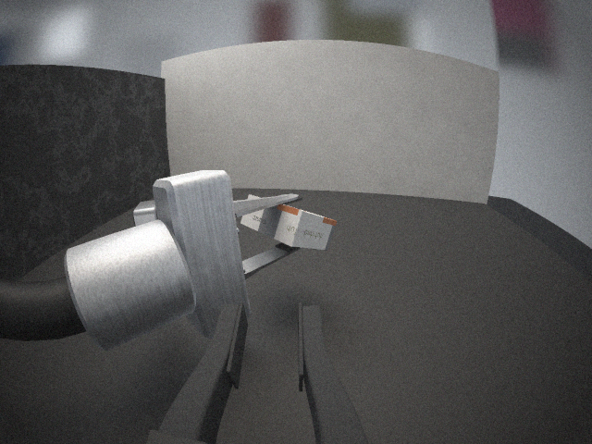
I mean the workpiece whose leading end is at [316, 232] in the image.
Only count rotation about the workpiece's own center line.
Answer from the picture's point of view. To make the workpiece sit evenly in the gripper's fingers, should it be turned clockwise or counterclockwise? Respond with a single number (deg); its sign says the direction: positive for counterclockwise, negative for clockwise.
24
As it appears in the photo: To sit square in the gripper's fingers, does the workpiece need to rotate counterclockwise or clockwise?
Counterclockwise
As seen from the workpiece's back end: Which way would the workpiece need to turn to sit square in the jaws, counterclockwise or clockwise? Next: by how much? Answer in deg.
Clockwise, 24°
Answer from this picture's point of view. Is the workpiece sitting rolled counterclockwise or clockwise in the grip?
Clockwise
